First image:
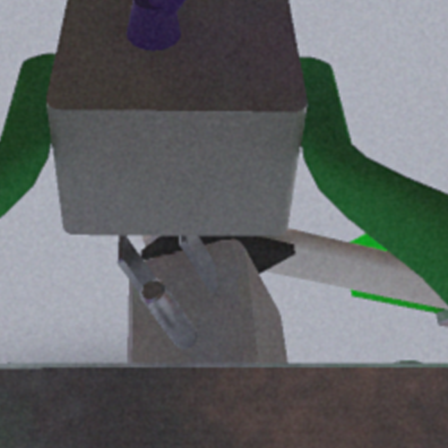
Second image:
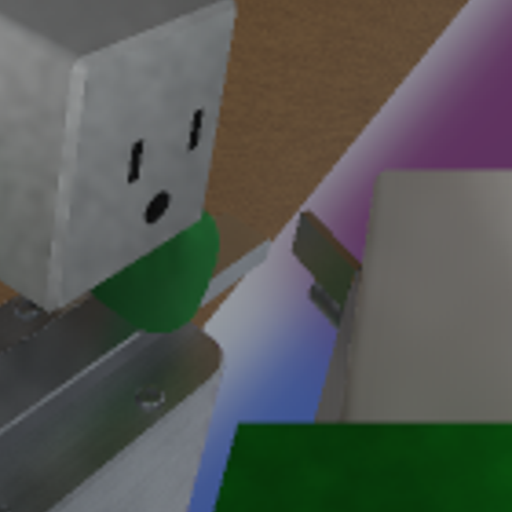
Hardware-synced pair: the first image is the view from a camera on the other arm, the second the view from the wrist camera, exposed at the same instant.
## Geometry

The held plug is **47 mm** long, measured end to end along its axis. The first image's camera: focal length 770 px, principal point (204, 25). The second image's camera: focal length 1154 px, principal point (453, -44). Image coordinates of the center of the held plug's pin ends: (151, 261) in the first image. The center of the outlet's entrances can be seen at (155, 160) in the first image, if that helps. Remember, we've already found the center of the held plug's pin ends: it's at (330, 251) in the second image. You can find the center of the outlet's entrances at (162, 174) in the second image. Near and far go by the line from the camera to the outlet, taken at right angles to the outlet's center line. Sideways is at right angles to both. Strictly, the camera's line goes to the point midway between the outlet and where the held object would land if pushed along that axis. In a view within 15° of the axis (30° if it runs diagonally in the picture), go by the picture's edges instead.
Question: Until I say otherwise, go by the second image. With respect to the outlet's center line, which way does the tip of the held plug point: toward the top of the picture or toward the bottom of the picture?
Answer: up
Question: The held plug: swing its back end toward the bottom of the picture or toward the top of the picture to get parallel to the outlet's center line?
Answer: up
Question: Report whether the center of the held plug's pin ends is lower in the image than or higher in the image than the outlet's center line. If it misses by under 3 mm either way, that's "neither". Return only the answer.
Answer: neither
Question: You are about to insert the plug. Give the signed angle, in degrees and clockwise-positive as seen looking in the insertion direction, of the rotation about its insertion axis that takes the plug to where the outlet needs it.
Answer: -2.4°
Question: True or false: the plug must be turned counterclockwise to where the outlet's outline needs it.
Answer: True
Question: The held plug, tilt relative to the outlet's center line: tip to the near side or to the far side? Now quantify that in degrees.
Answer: 17.1° to the far side
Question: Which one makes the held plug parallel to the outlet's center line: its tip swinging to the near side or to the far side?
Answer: near side
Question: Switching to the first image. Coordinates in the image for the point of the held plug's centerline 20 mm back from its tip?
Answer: (189, 317)
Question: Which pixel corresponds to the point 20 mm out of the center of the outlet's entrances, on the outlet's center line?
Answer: (156, 239)
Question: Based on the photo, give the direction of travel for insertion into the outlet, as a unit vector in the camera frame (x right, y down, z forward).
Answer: [0.03, -0.79, -0.61]
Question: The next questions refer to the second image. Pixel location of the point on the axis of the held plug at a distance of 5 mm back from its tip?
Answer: (350, 273)
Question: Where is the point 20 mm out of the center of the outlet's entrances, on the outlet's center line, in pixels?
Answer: (269, 236)
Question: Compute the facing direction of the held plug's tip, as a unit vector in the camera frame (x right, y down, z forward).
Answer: [-0.61, -0.41, 0.67]
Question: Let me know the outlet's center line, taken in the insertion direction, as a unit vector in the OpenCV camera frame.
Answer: [-0.85, -0.36, 0.38]
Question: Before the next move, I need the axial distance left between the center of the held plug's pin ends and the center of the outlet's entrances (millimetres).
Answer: 29.4
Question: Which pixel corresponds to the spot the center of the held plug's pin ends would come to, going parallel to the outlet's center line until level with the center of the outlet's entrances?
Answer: (168, 159)
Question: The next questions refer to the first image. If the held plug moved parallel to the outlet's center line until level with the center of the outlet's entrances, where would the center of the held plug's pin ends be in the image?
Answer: (149, 150)
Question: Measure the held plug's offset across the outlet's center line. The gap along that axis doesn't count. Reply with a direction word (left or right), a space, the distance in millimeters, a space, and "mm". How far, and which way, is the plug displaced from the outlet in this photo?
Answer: left 0.9 mm
